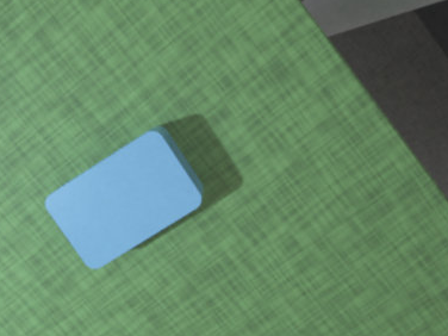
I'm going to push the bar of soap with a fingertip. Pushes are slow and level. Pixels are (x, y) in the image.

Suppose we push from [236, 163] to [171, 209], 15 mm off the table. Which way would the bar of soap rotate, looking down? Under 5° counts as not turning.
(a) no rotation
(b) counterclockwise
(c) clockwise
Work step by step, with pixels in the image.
In the image, it goes mostly left.
The center of mass is at [127, 196].
The push's line passes below the center of mass.
Pushing left, below the center of mass, turns it clockwise.
Answer: c
